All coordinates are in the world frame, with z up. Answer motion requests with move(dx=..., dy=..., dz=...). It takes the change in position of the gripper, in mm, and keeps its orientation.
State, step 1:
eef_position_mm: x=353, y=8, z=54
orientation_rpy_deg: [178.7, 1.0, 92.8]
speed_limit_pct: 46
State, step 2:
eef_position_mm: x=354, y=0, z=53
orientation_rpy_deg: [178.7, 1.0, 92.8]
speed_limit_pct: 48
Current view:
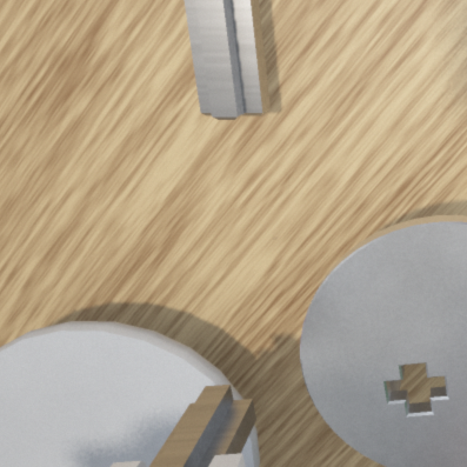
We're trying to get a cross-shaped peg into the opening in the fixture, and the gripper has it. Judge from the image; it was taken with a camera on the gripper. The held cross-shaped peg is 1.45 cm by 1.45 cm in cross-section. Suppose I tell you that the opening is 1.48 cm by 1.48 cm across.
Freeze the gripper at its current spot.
move(dx=0, dy=0, dz=0)

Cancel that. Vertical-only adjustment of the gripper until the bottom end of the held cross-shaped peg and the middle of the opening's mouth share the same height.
move(dx=0, dy=0, dz=-9)
